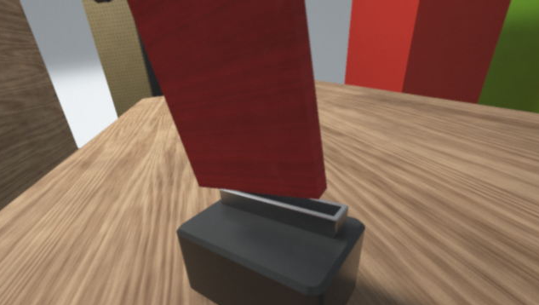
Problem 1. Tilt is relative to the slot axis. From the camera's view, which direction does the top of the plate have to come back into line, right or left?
Right
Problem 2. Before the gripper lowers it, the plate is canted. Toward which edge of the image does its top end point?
Left
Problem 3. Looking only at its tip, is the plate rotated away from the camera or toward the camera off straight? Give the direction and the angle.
Away from the camera, 2°
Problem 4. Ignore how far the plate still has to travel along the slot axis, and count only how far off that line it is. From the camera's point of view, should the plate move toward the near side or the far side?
Toward the far side.
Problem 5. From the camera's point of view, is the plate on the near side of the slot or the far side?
The near side.
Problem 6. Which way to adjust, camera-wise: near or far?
Far.
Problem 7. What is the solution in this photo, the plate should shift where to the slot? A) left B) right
B
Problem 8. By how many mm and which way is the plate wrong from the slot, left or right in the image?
9 mm left
